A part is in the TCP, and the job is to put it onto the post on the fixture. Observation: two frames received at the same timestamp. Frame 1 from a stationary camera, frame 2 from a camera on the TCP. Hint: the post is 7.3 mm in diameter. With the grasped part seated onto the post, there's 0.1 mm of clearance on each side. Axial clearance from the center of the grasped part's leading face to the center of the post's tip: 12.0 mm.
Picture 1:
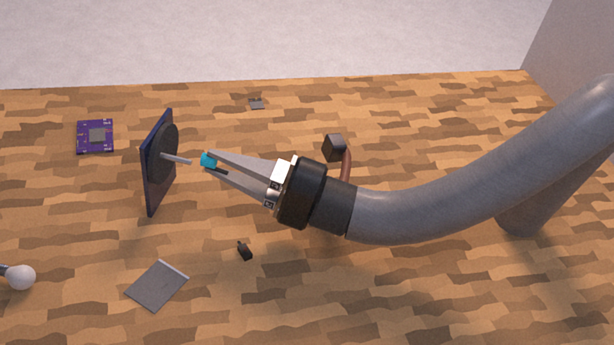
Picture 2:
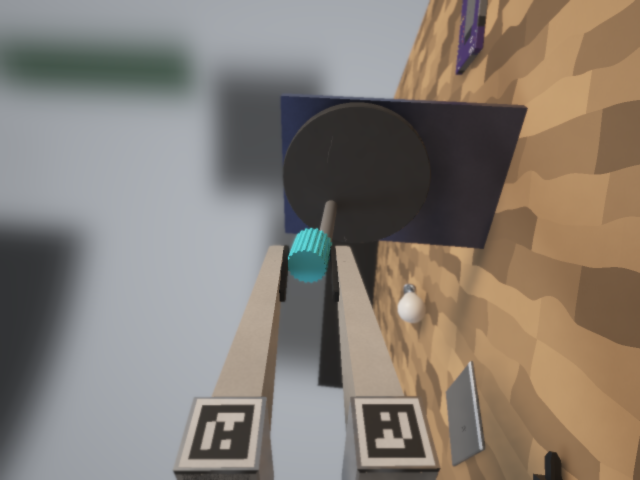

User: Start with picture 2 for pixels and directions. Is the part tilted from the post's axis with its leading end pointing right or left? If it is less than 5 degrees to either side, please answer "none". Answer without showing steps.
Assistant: none
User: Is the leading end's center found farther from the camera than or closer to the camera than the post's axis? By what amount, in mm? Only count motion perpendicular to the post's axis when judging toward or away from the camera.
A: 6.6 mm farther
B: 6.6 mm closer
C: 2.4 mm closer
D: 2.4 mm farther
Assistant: B
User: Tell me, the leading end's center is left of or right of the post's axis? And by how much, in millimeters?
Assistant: 5.0 mm left
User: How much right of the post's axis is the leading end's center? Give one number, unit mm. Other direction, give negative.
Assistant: -5.0
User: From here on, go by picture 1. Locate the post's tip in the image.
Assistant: [191, 162]
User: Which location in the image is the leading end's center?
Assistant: [202, 159]
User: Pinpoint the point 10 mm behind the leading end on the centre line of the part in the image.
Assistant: [209, 160]
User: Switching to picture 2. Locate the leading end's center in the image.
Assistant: [313, 244]
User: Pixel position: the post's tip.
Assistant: [324, 243]
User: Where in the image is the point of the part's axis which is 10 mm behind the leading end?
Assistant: [309, 256]
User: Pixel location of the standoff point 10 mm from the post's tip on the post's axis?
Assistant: [321, 255]
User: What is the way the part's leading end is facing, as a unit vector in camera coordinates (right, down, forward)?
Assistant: [0.16, -0.54, 0.83]
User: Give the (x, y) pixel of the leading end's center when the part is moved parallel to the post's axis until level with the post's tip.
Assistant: [316, 230]
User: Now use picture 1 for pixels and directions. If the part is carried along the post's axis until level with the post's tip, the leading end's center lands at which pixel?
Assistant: [193, 156]
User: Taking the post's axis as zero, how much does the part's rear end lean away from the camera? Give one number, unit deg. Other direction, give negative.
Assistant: -2
